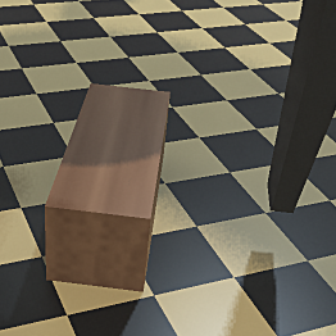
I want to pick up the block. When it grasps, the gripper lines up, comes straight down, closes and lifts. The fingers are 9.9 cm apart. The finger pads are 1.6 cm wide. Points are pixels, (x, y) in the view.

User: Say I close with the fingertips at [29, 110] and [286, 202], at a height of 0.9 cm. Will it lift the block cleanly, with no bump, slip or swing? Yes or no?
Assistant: Yes
